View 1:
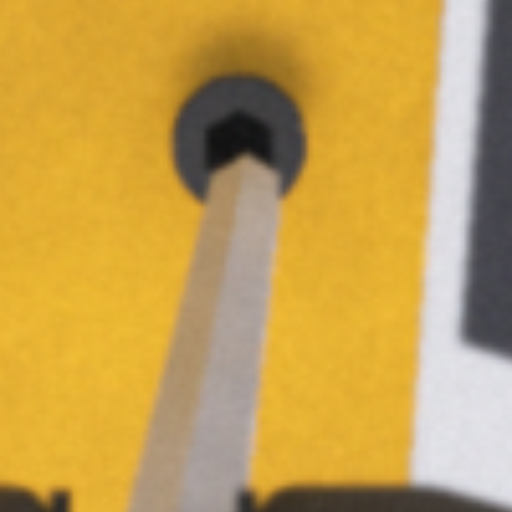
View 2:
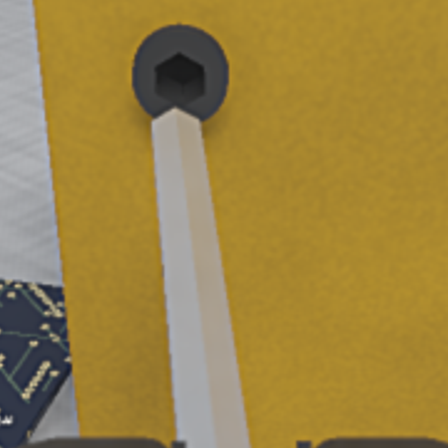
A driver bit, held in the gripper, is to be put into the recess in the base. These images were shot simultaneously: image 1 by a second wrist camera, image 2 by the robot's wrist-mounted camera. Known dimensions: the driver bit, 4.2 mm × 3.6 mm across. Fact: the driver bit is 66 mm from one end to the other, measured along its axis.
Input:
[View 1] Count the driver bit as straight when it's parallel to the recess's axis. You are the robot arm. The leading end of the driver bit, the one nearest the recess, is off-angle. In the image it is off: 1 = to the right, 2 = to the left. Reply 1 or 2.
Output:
1
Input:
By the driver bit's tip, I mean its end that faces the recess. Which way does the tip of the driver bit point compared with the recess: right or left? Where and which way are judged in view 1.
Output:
Right
